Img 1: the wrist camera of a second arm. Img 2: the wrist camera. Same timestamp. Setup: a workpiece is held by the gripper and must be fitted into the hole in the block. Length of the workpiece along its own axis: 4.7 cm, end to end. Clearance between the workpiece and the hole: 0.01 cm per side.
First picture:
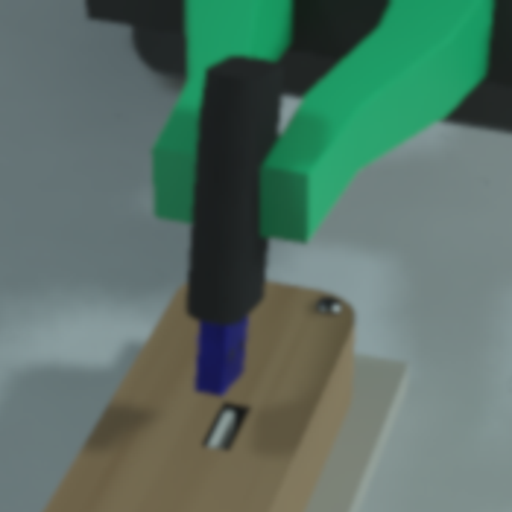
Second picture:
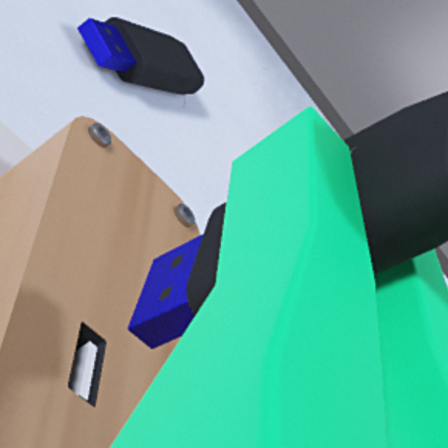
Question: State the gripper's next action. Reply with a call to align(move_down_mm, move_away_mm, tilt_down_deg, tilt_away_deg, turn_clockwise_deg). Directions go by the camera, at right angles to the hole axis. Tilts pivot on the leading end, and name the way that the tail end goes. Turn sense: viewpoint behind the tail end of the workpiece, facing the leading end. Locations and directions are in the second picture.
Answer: align(1.6, -2.8, -7, 14, 0)
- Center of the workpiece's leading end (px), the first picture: [219, 382]
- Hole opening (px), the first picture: [226, 425]
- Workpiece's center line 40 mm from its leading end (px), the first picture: [240, 117]
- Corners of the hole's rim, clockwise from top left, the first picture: [223, 401], [251, 406], [229, 451], [200, 445]
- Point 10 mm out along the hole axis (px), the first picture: [225, 374]
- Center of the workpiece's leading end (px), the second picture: [152, 303]
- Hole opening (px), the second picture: [88, 362]
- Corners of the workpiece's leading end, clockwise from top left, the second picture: [152, 258], [176, 279], [151, 351], [125, 330]
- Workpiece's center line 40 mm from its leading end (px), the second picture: [412, 178]
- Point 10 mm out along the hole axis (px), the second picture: [146, 322]
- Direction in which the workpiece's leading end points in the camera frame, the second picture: [-0.77, 0.41, 0.49]
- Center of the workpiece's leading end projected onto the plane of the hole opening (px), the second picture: [91, 345]
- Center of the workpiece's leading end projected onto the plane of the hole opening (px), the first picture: [220, 437]
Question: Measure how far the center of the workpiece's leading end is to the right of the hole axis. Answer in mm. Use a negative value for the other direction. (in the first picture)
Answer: -1.0
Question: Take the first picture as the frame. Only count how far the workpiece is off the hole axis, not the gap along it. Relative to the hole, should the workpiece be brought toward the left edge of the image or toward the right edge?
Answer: It should be brought toward the right edge.
